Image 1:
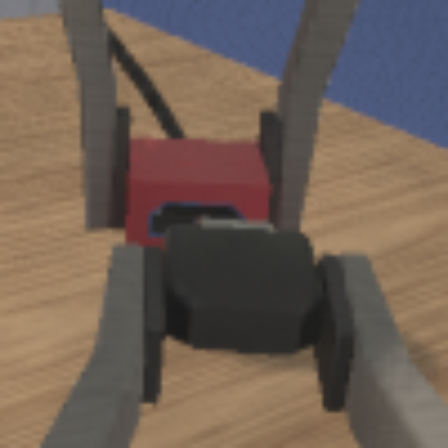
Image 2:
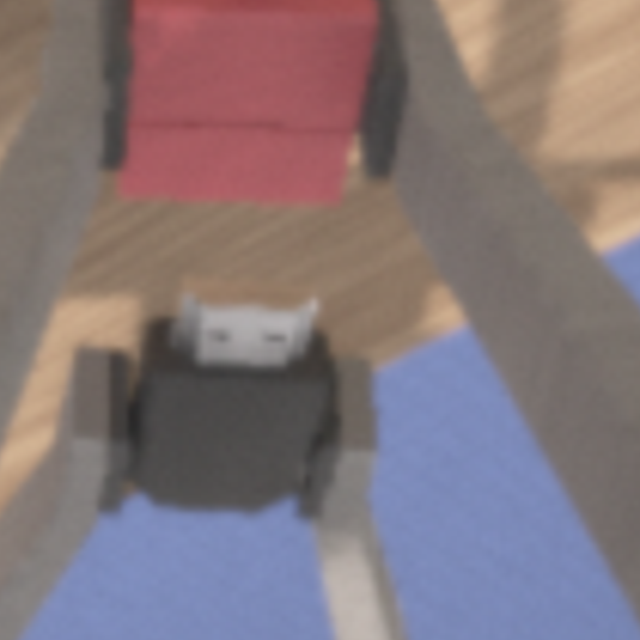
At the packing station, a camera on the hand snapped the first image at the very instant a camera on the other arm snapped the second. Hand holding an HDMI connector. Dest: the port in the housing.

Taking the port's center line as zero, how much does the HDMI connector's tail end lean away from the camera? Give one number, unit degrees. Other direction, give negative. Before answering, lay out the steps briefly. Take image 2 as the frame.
Tip at (250, 294)
30 mm back along its center line: (213, 465)
If it were straight, that would be at (222, 464)
The difference has a component of 2.0 px toward the camera
At about 6.85 px/mm, that's 2.0 / 6.85 = 0.3 mm
Its tail end leans asin(0.3 / 30) = 1° that way, so its tip points away from the camera
Answer: -1
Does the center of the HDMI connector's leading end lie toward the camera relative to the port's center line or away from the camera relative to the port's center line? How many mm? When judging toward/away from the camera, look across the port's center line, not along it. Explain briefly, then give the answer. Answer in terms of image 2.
Image 2: tip at (250, 294), port at (226, 157)
Image 1: tip at (233, 234), port at (197, 220)
Let g be the gap along the axis, d the offset away from image 2's camera, and s the offset to the right in image 2
s ≈ 4.6 mm
In image 2 it looks 14.0 mm out along the axis: 0.72 g - 0.69 d + 0.01 s = 14.0
In image 1 it looks 2.8 mm out along the axis: 0.34 g + 0.94 d + 0.06 s = 2.8
Solving: g = 16.3 mm, d = -3.2 mm
Answer: Toward, 3.2 mm
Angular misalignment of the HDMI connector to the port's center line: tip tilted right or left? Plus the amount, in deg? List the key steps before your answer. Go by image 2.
Tip at (250, 294)
30 mm back along its center line: (213, 465)
If it were straight, that would be at (222, 464)
The difference has a component of 9.5 px left
At about 8.63 px/mm, that's 9.5 / 8.63 = 1.1 mm
Its tail end leans asin(1.1 / 30) = 2° that way, so its tip points right
Answer: Right, 2°
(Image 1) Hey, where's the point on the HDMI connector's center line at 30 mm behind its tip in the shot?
(242, 315)
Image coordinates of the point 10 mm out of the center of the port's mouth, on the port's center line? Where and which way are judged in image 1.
(201, 243)
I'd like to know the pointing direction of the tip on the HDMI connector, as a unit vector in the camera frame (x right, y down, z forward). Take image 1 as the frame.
[0.05, -0.42, 0.90]
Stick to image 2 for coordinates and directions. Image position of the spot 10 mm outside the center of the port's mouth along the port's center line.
(216, 225)
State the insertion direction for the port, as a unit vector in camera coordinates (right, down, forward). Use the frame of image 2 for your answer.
[0.01, -0.70, -0.71]
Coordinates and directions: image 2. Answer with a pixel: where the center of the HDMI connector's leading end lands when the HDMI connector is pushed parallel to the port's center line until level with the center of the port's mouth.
(268, 186)
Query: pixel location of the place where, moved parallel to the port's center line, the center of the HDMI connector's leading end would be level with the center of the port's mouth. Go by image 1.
(225, 198)
